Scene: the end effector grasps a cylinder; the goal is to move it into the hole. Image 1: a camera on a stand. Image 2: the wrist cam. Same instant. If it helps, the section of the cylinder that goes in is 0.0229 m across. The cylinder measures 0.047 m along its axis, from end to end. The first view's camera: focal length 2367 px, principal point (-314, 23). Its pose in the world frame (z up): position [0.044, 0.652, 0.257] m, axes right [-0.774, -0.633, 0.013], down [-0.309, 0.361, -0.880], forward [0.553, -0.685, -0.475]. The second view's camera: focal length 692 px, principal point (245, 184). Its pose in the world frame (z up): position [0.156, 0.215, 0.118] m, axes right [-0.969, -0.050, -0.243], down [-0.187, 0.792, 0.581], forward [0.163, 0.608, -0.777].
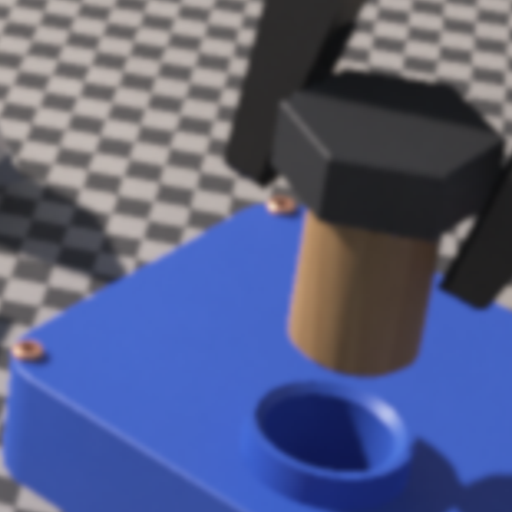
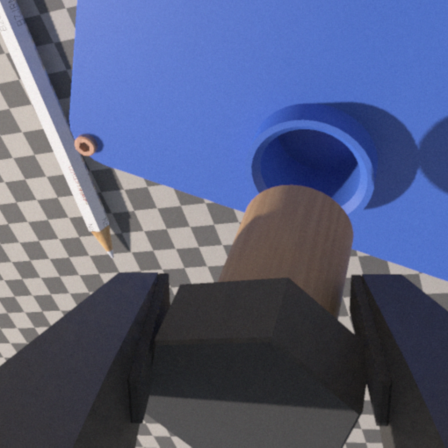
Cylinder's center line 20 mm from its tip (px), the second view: (279, 291)
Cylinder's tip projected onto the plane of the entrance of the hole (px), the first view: (337, 426)
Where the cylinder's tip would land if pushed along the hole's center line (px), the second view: (313, 175)
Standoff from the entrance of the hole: 1.8 cm
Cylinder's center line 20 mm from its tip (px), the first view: (369, 252)
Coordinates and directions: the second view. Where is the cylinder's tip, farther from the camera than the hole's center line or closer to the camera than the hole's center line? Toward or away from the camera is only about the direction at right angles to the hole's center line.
Closer
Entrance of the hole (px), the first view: (330, 425)
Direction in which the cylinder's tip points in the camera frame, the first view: [-0.01, 0.88, 0.48]
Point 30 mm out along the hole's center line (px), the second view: (281, 264)
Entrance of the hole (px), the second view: (308, 176)
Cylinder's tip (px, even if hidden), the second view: (299, 224)
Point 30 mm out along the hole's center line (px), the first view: (354, 288)
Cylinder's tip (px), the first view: (352, 346)
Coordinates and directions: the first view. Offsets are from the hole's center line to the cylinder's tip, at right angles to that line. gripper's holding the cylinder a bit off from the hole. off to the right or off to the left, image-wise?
to the right
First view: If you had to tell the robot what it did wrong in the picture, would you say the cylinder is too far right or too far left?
I'd say it's too far right.
